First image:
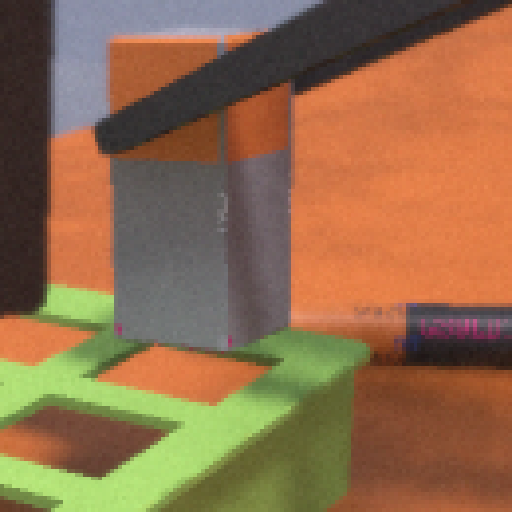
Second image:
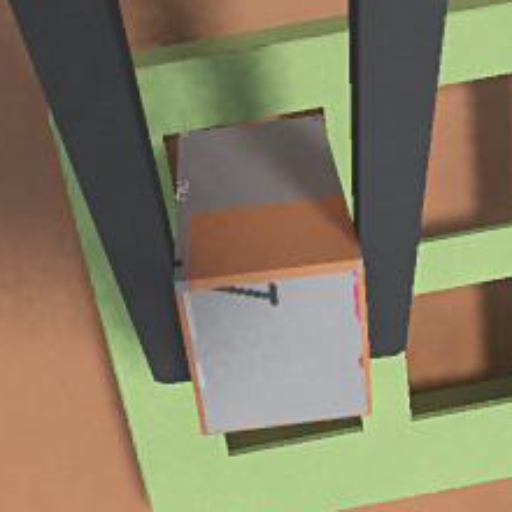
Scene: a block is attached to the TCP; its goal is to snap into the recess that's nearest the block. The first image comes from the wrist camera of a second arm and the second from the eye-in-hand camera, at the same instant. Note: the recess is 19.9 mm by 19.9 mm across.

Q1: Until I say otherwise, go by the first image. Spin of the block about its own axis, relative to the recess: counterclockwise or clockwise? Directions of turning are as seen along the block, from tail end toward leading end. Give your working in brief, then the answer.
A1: Across its leading end, its midline runs from (153, 329) to (255, 341)
Matched to the recess, that would run from (152, 329) to (256, 340)
So it's rolled about 2° clockwise
Answer: clockwise

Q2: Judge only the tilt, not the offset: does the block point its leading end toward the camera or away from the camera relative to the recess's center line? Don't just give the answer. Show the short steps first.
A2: If it were straight, the block would be seen about 71° from end-on
It's seen about 77° from end-on
Its tail end leans 77 - 71 = 6° away from the camera, so its leading end points toward the camera
Answer: toward

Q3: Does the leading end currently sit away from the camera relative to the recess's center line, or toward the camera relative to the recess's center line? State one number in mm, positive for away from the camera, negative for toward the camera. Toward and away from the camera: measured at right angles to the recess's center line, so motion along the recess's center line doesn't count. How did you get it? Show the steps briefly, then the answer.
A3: The first image: leading end at (203, 334), recess at (182, 368)
The second image: leading end at (258, 188), recess at (256, 199)
Let g be the gap along the axis, d the offset away from the first image's camera, and s the offset to the right in the first image
s ≈ 2.6 mm
In the first image it looks 4.4 mm out along the axis: 0.94 g + 0.34 d = 4.4
In the second image it looks 0.6 mm across the axis (right is positive): -0.94 d - 0.34 s = 0.6
Solving: g = 5.3 mm, d = -1.6 mm
Answer: -1.6

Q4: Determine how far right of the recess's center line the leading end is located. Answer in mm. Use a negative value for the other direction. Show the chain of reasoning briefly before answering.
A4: Leading end at (203, 334), recess at (182, 368)
Gap along the axis ≈ 5.2 mm
Pushed straight in, it lands at (202, 372)
Its miss has a component of 20.0 px right
Scale that way ≈ 7.67 px/mm
Offset = 20.0 / 7.67 = 2.6 mm
Answer: +2.6

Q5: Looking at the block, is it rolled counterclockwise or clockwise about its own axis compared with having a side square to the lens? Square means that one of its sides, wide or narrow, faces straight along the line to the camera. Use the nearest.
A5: clockwise

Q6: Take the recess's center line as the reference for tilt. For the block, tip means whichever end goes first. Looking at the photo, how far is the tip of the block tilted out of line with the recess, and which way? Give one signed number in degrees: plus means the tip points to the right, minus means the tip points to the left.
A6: 2°

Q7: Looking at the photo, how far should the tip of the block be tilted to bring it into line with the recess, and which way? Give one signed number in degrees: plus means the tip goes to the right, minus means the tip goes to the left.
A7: -2°
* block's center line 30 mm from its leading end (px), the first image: (201, 100)
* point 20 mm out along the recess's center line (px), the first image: (186, 220)
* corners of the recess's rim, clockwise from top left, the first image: (78, 376), (155, 334), (285, 359), (213, 405)
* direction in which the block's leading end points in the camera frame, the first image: [0.05, 0.96, 0.28]
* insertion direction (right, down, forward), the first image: [0.03, 0.93, 0.38]
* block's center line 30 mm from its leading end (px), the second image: (273, 310)
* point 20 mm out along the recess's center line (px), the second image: (274, 257)
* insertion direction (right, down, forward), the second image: [-0.13, -0.51, 0.85]
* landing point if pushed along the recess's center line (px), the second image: (253, 175)
